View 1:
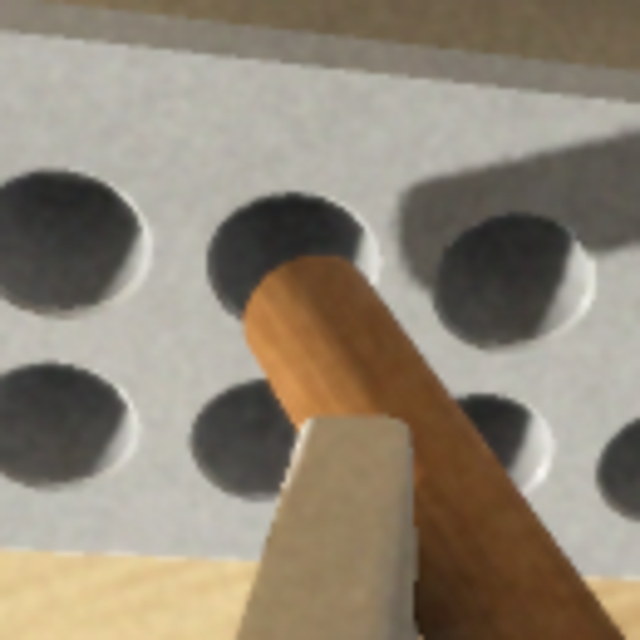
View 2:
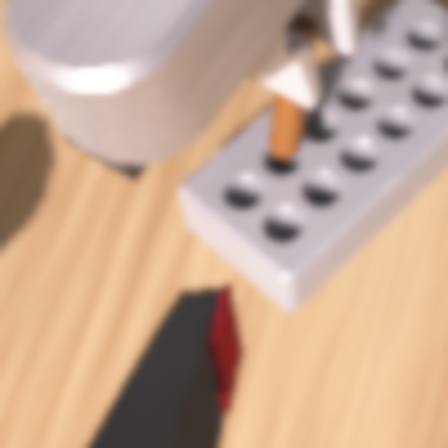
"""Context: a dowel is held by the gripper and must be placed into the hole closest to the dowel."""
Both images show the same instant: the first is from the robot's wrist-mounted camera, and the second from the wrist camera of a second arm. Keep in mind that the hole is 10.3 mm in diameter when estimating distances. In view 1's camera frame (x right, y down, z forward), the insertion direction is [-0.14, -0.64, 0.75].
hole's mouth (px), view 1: [294, 265]
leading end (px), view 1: [309, 315]
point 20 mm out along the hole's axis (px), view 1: [307, 459]
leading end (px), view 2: [284, 147]
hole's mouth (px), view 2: [282, 159]
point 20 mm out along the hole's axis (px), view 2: [278, 114]
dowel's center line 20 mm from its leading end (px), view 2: [292, 87]
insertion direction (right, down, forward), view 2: [0.00, 0.55, 0.84]
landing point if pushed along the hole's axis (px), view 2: [285, 157]
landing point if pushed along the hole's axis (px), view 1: [306, 271]
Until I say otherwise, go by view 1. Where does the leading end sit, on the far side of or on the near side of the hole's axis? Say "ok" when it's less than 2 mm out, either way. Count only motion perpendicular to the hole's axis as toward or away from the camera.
ok
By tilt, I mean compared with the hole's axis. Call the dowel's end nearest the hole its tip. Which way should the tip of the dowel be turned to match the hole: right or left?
Right
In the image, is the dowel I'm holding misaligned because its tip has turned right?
No
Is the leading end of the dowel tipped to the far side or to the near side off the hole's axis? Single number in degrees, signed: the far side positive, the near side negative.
1
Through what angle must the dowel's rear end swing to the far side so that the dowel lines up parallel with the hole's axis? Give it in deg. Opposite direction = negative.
1
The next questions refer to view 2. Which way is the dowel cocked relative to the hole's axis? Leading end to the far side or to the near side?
near side
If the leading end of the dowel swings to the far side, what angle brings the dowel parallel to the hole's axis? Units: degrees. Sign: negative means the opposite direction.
14
